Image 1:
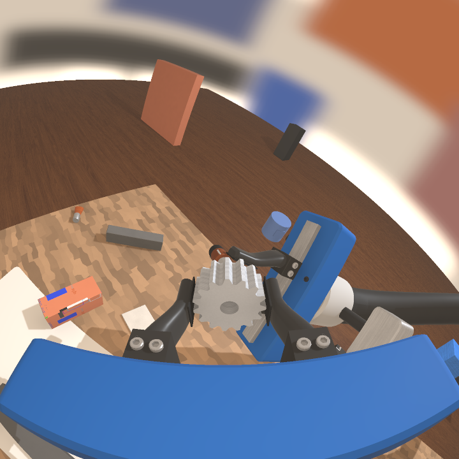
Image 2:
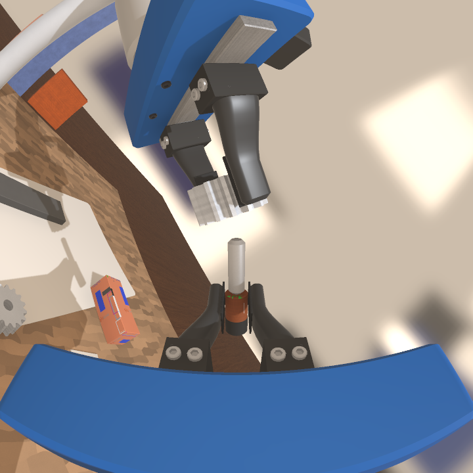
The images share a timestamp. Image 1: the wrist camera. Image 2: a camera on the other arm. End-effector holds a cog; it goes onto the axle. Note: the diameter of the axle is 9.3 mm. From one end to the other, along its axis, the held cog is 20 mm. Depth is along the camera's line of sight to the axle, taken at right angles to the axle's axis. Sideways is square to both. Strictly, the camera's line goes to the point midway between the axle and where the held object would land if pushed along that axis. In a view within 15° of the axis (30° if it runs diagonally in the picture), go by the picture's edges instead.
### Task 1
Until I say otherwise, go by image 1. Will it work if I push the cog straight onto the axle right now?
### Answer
Not yet. Tilt the cog's back end 19 degrees to the right and 6 degrees toward the viewer, pivoting on its leading end. Shift the cog 4.8 mm to the right and 4.6 mm away from the viewer. Then push it straight on.

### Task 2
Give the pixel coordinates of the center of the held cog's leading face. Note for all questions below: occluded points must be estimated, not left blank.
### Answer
(229, 284)

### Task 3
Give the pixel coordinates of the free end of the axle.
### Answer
(233, 278)

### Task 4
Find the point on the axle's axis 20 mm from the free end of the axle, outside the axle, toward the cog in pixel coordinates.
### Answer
(243, 291)

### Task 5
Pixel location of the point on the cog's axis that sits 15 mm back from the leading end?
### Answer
(229, 302)

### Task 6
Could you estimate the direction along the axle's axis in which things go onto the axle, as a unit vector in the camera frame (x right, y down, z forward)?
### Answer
[-0.25, -0.20, 0.95]

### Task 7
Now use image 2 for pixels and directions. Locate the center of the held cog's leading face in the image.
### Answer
(233, 213)

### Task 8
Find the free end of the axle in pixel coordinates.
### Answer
(236, 239)

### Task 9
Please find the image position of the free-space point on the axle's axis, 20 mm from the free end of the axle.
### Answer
(236, 201)

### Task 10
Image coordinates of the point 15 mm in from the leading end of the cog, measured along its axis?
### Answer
(224, 187)

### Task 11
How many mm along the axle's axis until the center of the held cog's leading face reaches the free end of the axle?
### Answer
12.6 mm

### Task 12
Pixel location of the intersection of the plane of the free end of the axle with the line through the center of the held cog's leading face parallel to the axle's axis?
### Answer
(233, 236)

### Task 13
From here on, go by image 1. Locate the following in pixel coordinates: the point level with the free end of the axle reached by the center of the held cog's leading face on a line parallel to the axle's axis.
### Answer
(224, 276)
